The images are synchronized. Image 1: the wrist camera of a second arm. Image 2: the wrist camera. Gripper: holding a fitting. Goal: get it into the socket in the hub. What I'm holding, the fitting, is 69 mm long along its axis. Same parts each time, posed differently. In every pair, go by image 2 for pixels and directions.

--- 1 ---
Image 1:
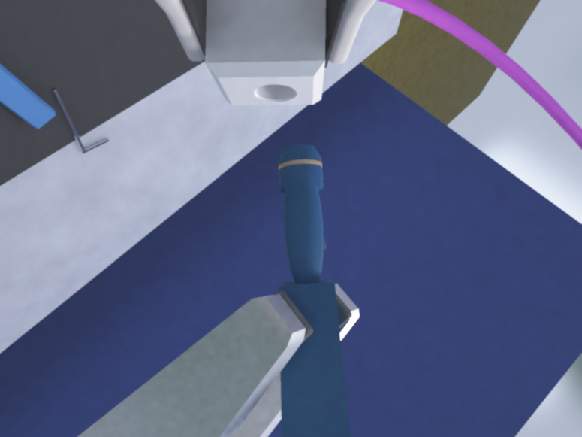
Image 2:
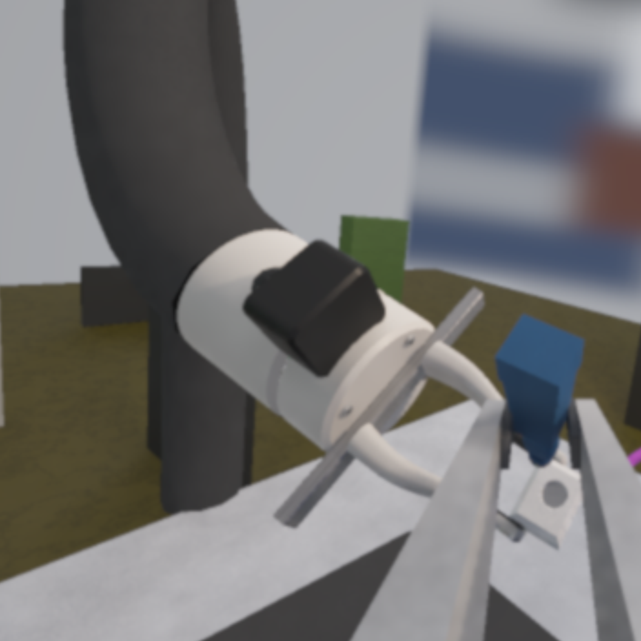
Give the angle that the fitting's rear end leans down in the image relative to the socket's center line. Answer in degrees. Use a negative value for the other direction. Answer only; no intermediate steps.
-5
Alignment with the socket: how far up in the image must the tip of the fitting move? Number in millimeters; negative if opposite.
-8.9
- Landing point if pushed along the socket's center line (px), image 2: (540, 467)

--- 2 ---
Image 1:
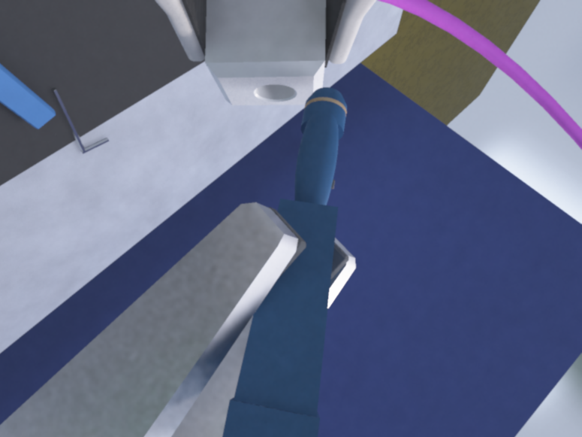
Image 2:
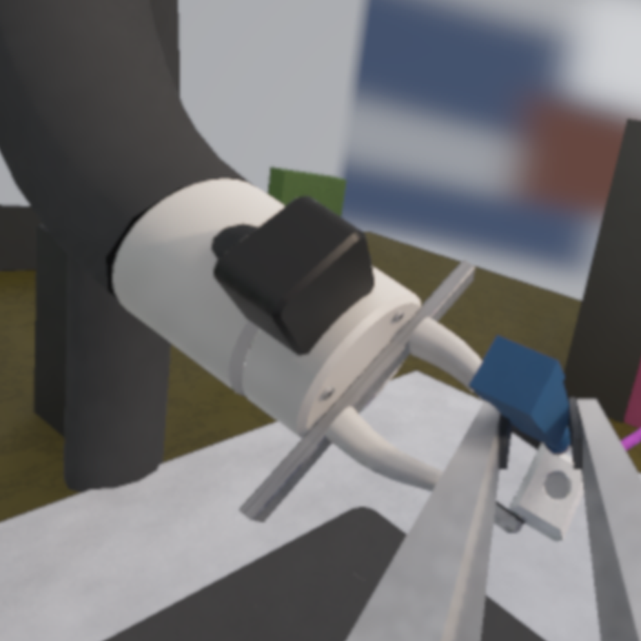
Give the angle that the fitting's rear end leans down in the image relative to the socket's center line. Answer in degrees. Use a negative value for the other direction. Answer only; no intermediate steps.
0
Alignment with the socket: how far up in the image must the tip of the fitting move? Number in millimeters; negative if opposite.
-12.6
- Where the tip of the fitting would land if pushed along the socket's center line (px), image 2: (557, 445)

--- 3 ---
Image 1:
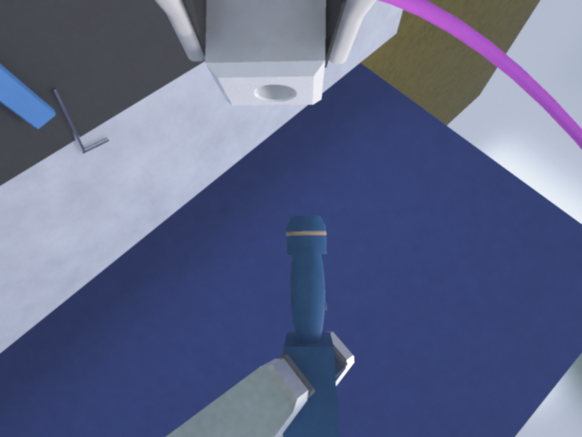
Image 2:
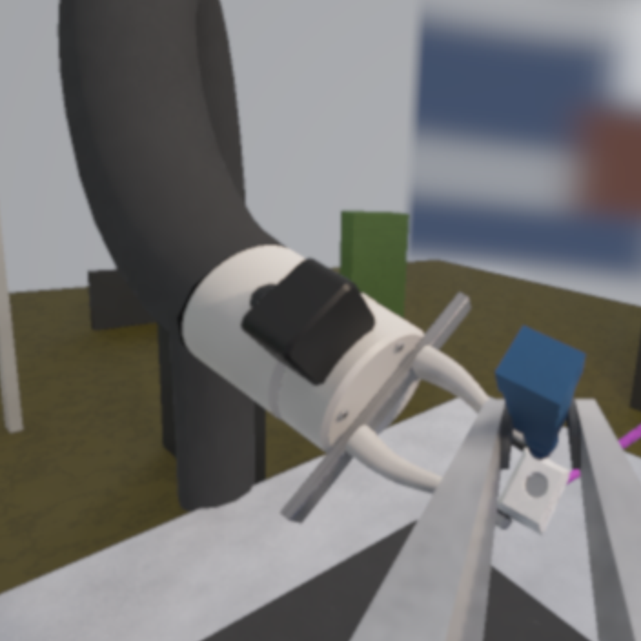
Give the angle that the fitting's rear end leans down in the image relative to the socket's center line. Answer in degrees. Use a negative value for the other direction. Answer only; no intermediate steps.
-2
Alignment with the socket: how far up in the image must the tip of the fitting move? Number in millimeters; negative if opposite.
-6.8
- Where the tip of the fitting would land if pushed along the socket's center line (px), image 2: (542, 466)

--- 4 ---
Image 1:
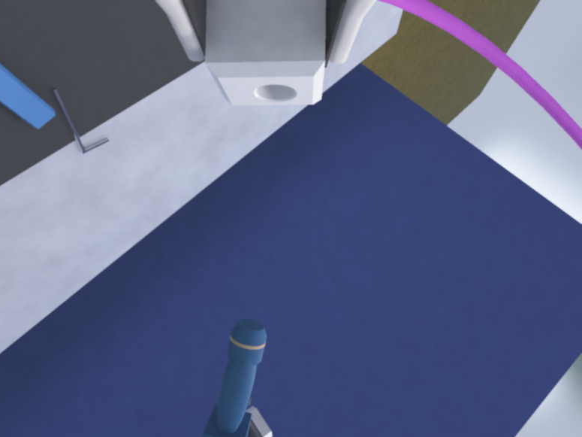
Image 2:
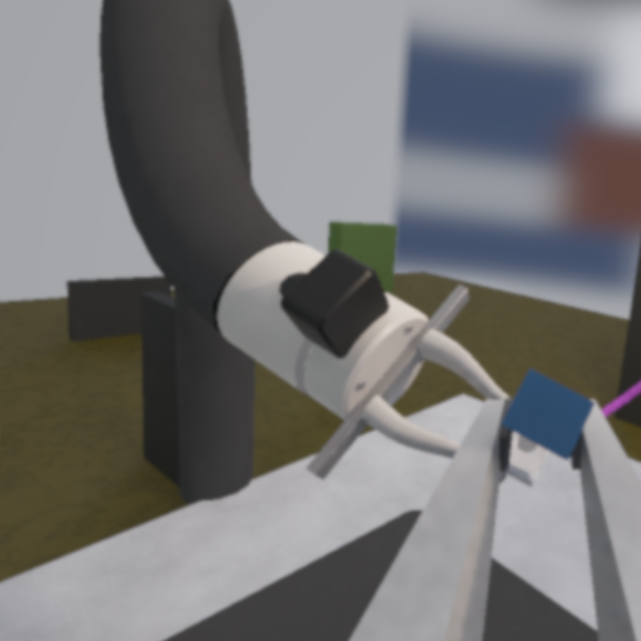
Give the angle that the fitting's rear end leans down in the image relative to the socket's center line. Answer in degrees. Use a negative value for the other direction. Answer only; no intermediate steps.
+16
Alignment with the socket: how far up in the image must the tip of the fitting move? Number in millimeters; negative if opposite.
+8.2
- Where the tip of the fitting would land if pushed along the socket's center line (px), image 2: (536, 461)

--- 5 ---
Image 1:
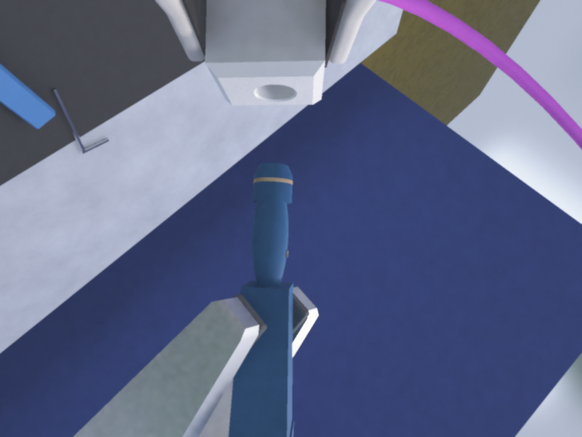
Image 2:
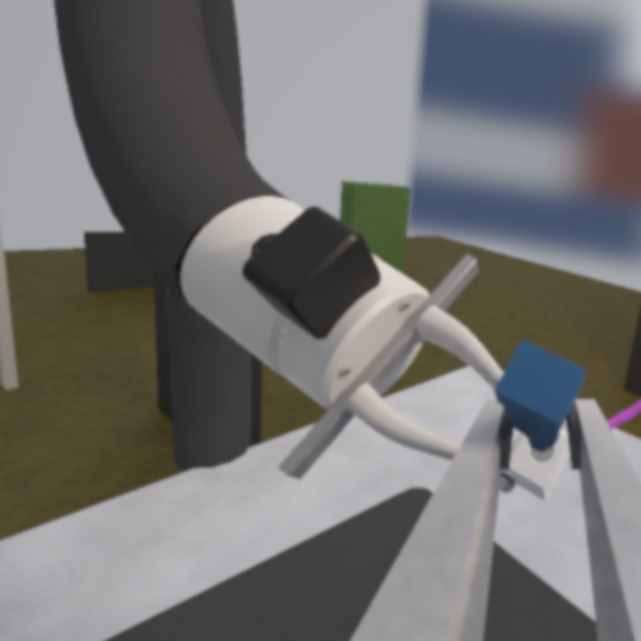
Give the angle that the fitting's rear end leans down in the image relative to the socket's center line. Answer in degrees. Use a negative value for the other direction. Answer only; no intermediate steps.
+2
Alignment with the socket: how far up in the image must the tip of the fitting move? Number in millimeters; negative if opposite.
0.0
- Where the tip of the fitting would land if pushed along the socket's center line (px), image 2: (541, 449)
